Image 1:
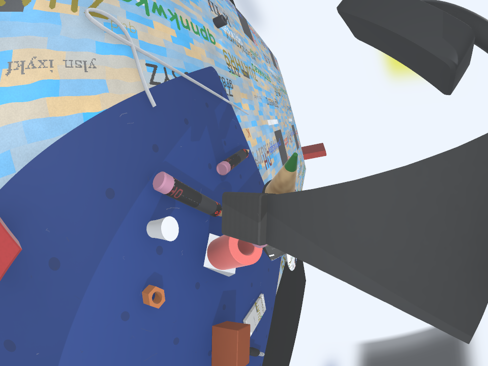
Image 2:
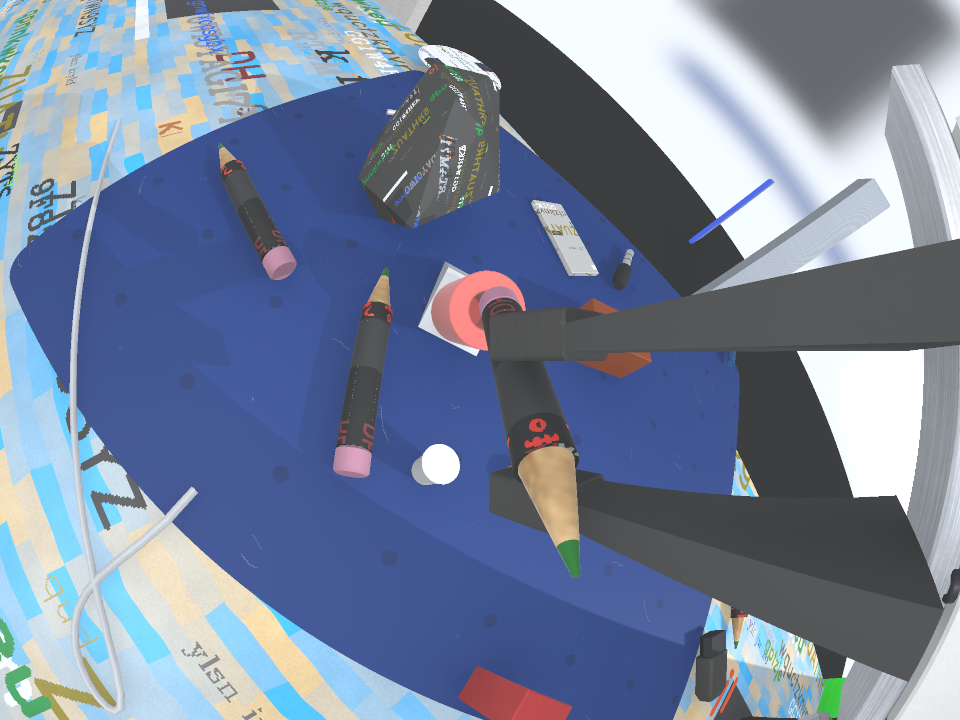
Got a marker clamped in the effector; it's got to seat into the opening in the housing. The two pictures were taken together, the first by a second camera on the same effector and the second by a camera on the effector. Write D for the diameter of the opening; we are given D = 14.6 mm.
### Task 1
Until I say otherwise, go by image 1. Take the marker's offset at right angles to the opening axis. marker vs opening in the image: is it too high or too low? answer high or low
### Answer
high

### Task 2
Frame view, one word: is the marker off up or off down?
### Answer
up

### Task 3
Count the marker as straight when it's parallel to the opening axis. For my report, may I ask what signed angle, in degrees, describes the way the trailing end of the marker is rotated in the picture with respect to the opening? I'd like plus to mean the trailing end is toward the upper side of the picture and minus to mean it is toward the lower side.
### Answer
+11°

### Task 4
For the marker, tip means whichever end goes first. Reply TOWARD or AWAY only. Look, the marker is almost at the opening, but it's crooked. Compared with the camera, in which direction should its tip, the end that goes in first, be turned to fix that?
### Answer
TOWARD

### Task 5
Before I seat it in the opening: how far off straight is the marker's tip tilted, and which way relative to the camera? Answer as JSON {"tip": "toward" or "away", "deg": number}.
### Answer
{"tip": "away", "deg": 28}

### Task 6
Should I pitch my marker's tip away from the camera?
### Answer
No.

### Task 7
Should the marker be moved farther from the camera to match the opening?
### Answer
No
